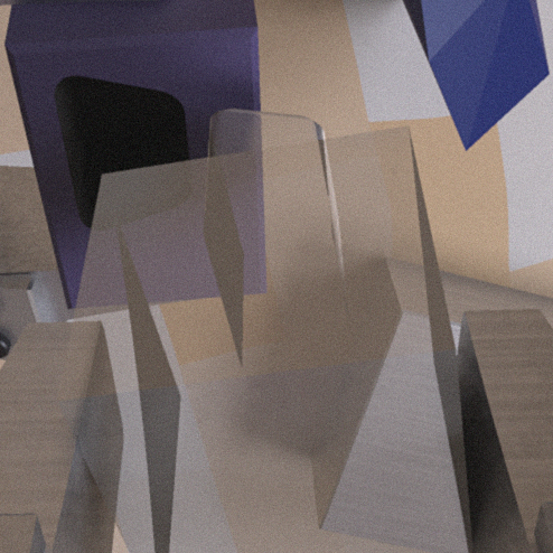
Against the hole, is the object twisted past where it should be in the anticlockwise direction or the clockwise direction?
anticlockwise
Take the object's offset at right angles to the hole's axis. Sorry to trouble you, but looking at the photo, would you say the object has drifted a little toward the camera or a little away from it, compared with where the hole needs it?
toward
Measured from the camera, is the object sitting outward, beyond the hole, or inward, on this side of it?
Inward
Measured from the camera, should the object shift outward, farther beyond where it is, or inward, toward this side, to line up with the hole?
Outward
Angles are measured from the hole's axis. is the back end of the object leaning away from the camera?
no
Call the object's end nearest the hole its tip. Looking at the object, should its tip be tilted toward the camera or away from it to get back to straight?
toward
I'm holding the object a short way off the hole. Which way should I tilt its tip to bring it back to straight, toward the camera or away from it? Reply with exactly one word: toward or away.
toward
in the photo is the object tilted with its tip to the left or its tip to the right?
right
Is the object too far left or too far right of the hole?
right
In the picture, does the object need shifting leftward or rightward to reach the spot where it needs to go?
It needs shifting leftward.
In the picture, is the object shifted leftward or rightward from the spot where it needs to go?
It's shifted rightward.
